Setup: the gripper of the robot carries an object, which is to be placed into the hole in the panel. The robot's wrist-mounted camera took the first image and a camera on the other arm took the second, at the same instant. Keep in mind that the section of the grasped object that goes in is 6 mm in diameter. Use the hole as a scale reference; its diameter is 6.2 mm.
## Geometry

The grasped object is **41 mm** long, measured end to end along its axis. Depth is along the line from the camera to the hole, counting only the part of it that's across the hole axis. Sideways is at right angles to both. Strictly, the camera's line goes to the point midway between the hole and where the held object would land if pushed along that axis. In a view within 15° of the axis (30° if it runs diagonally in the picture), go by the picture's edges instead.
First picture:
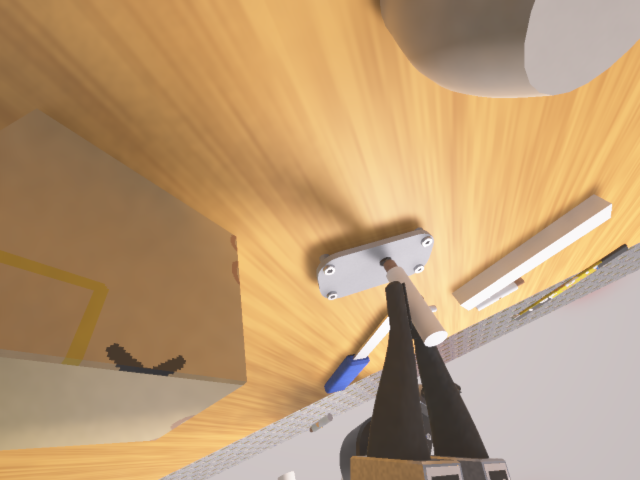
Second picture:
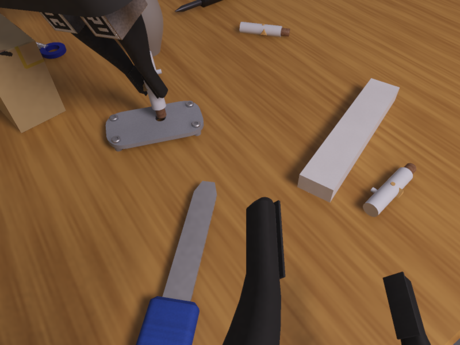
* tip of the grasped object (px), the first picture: (389, 264)
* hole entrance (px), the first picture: (385, 261)
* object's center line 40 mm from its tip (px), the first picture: (435, 337)
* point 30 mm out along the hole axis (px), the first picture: (419, 316)
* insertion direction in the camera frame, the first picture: [-0.30, -0.66, 0.69]
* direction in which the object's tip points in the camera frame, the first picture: [-0.22, -0.57, 0.79]
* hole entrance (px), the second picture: (160, 117)
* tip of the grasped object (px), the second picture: (161, 115)
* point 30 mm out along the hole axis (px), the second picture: (152, 76)
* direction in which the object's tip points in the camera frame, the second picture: [0.13, 0.74, 0.66]
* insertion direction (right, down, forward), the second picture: [0.02, 0.66, 0.75]
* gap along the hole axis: 1.5 mm
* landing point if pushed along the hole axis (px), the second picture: (162, 117)
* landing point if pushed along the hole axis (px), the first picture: (387, 261)
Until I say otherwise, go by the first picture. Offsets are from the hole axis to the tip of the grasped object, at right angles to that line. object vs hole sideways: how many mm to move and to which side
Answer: 0.8 mm, left
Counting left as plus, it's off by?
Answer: -0.8 mm
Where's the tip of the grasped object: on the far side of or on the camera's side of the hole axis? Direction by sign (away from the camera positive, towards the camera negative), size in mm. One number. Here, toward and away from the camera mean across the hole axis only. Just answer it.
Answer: +0.9
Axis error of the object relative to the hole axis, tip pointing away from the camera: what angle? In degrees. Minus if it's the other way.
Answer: +9
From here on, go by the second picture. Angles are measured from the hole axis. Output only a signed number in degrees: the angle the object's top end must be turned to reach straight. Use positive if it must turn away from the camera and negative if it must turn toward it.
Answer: -8
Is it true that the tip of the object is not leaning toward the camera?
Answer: No
